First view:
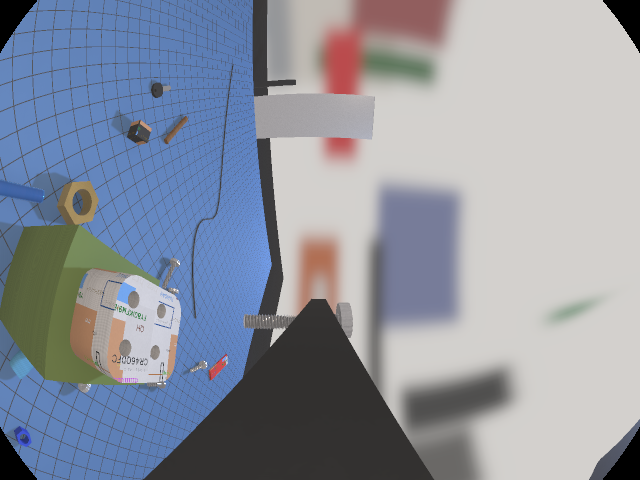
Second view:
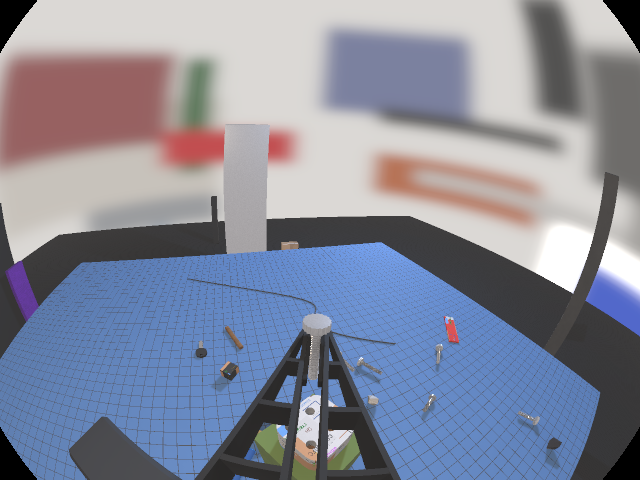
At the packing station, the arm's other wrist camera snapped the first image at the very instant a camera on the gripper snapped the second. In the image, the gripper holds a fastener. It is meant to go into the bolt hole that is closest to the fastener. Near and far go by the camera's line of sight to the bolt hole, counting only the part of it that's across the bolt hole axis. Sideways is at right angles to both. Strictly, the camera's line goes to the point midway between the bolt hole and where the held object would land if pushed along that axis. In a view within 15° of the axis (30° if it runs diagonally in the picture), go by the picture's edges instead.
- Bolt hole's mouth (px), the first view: (161, 311)
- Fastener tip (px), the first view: (244, 321)
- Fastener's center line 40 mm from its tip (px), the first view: (346, 320)
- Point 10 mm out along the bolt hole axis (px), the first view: (178, 314)
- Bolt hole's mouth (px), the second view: (310, 411)
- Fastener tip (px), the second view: (313, 376)
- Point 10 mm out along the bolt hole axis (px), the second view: (310, 404)
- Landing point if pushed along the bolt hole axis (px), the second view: (310, 408)
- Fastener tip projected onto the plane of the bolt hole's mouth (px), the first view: (164, 308)

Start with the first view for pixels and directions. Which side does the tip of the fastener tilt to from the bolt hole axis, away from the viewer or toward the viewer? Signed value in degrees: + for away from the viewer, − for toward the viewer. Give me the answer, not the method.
-5

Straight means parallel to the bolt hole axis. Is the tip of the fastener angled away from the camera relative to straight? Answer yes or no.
no

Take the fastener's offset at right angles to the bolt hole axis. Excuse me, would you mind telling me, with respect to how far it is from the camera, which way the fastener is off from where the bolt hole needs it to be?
Too far from the camera

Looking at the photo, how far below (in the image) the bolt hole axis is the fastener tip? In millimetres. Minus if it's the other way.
-1.6

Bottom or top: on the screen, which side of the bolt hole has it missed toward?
top

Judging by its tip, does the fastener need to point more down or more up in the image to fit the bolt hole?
up
